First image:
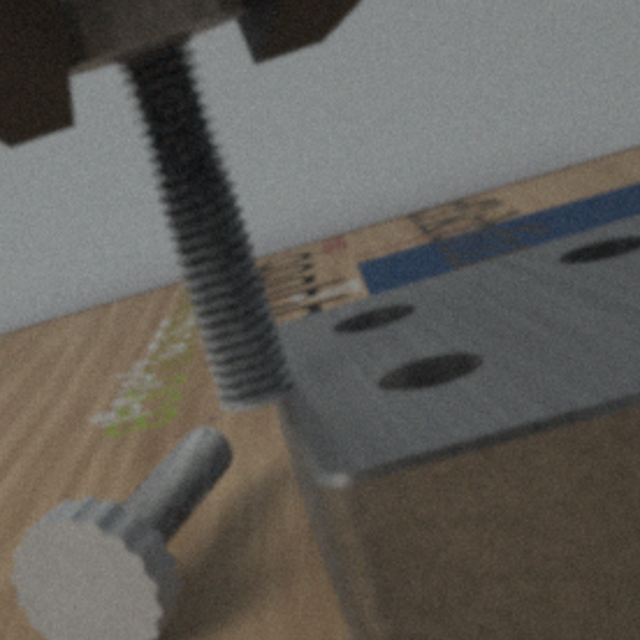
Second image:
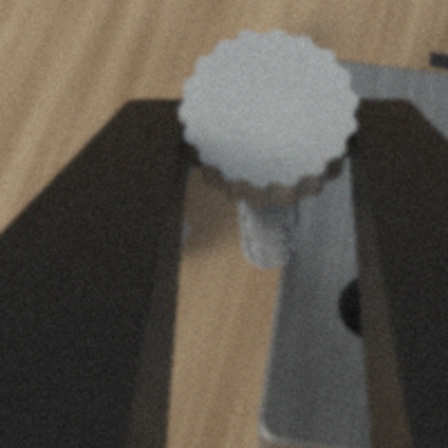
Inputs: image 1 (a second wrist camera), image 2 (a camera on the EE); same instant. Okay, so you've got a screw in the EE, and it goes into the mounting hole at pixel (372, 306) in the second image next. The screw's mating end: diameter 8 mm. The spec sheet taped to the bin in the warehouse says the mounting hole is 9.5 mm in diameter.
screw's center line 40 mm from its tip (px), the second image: (268, 113)
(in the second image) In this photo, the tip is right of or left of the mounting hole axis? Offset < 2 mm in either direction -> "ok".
left
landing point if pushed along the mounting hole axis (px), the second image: (268, 244)
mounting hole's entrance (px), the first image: (430, 371)
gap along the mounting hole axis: 0.1 mm
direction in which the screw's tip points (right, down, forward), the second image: [0.00, 0.45, 0.89]
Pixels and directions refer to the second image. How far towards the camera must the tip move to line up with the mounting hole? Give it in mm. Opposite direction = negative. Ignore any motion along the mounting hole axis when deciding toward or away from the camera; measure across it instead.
6.9
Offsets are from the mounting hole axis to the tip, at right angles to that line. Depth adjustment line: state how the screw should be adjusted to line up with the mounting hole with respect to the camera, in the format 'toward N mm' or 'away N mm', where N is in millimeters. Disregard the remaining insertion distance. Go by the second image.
toward 6.9 mm
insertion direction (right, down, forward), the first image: [0.31, 0.93, 0.21]
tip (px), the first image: (258, 398)
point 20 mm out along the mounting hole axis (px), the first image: (375, 162)
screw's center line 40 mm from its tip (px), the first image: (139, 3)
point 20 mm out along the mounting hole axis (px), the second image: (387, 258)
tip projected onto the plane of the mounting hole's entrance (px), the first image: (258, 399)
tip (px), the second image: (268, 244)
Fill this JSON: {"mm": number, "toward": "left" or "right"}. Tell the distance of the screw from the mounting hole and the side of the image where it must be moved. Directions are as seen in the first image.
{"mm": 16.3, "toward": "right"}
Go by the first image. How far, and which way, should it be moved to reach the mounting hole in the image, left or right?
16.3 mm right
